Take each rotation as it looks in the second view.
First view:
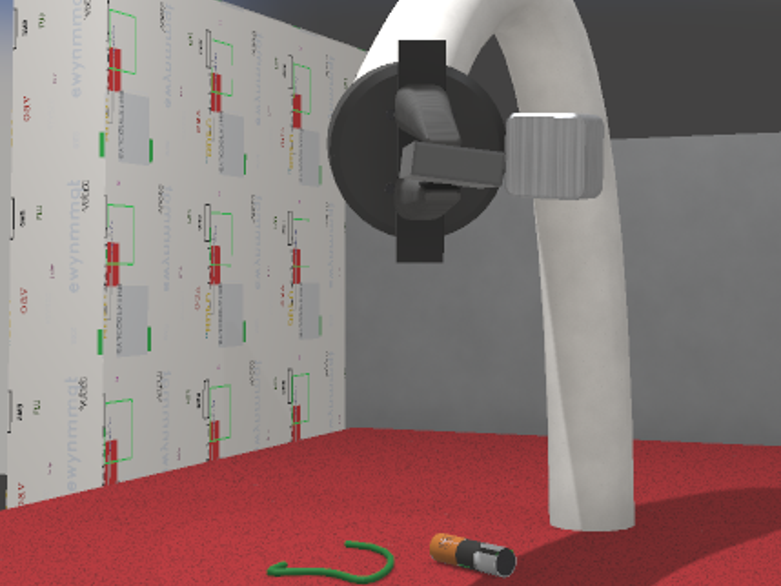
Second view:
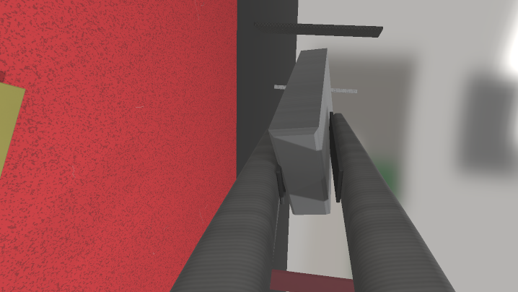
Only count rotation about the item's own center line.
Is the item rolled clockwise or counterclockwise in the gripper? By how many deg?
7° counterclockwise
